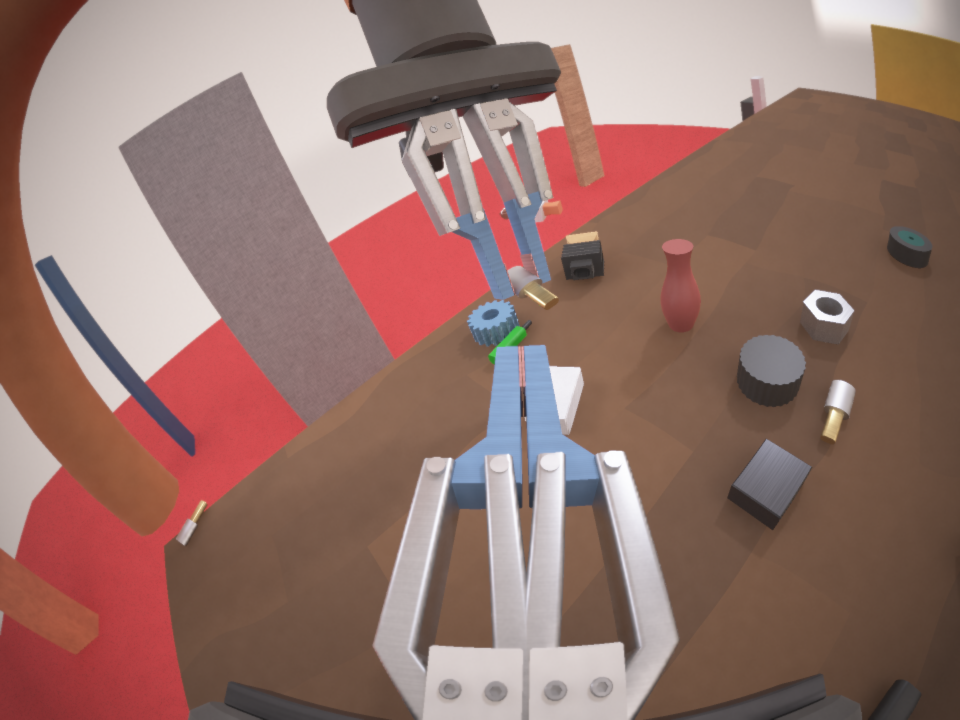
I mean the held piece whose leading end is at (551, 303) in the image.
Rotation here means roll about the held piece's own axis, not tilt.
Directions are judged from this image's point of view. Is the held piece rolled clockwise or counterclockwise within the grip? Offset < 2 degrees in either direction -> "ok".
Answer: counterclockwise

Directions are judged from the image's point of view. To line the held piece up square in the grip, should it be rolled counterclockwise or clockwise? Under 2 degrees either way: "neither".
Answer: clockwise

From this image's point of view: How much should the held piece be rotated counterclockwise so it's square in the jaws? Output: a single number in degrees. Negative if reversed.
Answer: -13

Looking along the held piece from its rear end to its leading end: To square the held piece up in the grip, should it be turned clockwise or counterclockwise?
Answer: counterclockwise
